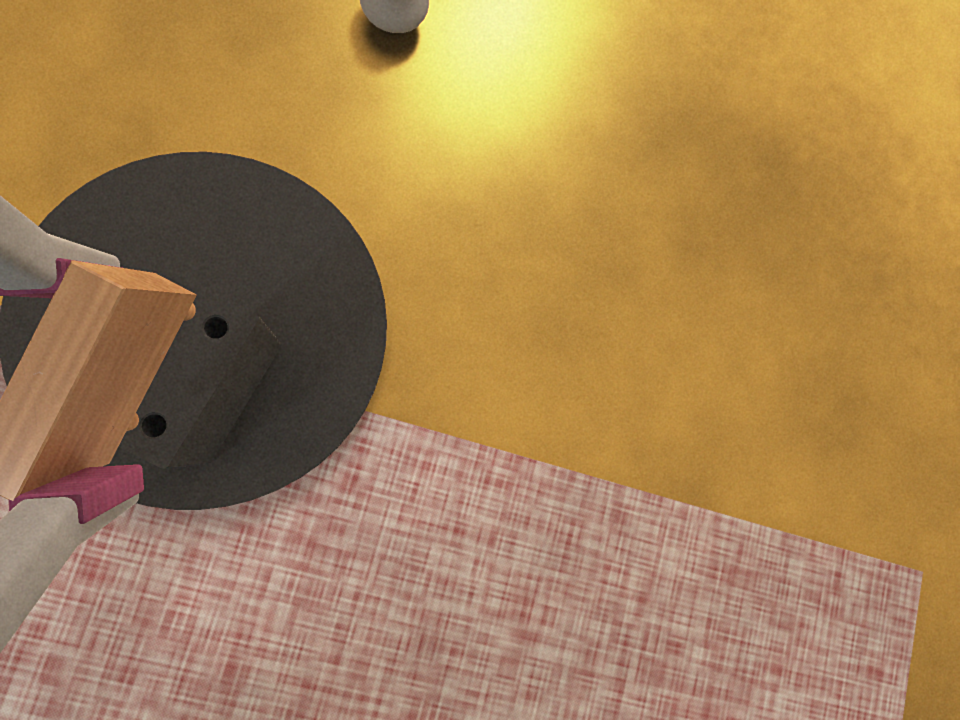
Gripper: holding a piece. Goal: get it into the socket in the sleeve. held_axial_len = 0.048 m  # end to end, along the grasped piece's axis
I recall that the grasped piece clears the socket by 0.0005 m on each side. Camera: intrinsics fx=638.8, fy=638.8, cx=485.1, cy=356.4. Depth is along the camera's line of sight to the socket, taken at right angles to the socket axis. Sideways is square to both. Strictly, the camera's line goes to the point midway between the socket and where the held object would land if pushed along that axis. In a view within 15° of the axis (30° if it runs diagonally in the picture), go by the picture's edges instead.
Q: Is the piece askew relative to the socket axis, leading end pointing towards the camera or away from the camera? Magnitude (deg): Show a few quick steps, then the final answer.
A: Leading end at (157, 364)
30 mm back along its center line: (95, 374)
If it were straight, that would be at (114, 347)
The difference has a component of 6.6 px away from the camera
At about 4.78 px/mm, that's 6.6 / 4.78 = 1.4 mm
Its back end leans asin(1.4 / 30) = 3° that way, so its leading end points towards the camera
So: 3 degrees towards
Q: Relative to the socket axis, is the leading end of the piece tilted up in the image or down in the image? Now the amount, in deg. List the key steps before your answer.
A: Leading end at (157, 364)
30 mm back along its center line: (95, 374)
If it were straight, that would be at (114, 347)
The difference has a component of 32.3 px down in the image
At about 4.66 px/mm, that's 32.3 / 4.66 = 6.9 mm
Its back end leans asin(6.9 / 30) = 13° that way, so its leading end points up in the image
So: 13 degrees up
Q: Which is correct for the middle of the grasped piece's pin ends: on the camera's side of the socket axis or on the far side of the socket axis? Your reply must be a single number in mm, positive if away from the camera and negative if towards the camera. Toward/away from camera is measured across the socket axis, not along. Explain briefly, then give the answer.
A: Leading end at (157, 364), socket at (185, 375)
Gap along the axis ≈ 17.7 mm
Pushed straight in, it lands at (176, 372)
Its miss has a component of 9.1 px away from the camera
Scale that way ≈ 3.54 px/mm
Offset = 9.1 / 3.54 = 2.6 mm
So: 2.6
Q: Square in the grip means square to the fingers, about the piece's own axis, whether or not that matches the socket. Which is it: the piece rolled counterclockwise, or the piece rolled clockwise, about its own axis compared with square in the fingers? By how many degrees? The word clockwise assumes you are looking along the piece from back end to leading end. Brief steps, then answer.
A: Across its leading end, its midline runs from (124, 428) to (190, 301)
Square in the fingers, that would run from (163, 436) to (151, 292)
So it's rolled about 31° clockwise
So: 31 degrees clockwise
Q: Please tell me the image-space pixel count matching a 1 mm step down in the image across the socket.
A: 3.5
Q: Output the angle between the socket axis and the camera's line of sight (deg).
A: 16
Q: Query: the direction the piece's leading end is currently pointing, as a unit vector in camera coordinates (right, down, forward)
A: [-0.05, -0.06, 1.00]
